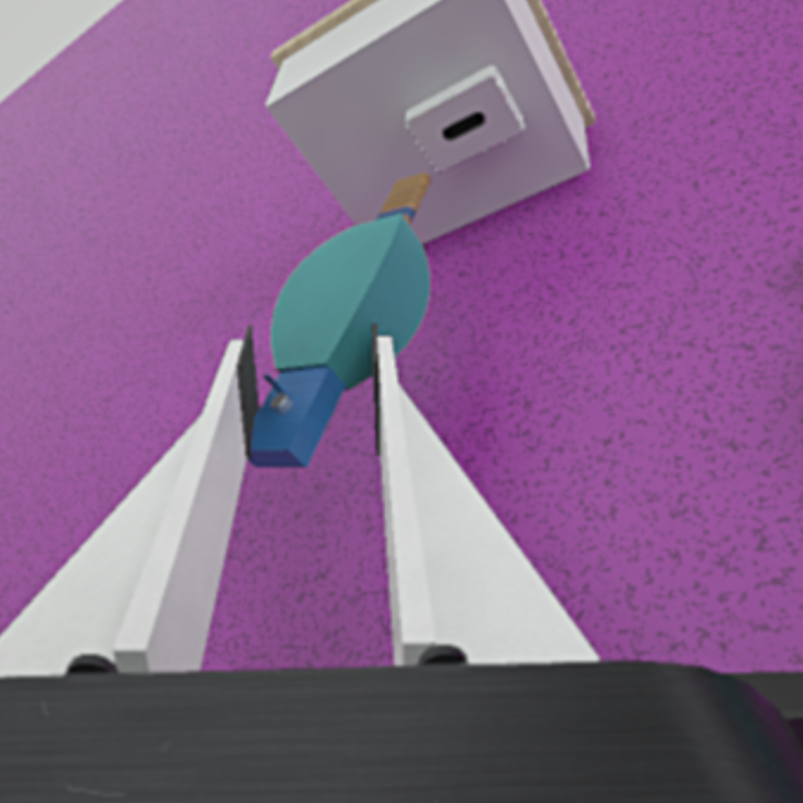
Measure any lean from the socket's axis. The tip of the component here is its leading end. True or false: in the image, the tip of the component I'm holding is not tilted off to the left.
True
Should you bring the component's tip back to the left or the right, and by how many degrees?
The left, 14°
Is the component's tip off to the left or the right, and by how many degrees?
The right, 14°
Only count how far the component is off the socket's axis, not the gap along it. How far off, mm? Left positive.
11 mm
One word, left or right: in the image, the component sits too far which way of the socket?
left
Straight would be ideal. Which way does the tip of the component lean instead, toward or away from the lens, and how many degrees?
Toward the lens, 8°
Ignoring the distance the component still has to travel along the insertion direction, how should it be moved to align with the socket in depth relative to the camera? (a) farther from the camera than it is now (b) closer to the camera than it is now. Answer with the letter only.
b
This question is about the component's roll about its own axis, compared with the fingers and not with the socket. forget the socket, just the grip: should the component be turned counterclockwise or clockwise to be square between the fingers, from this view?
clockwise
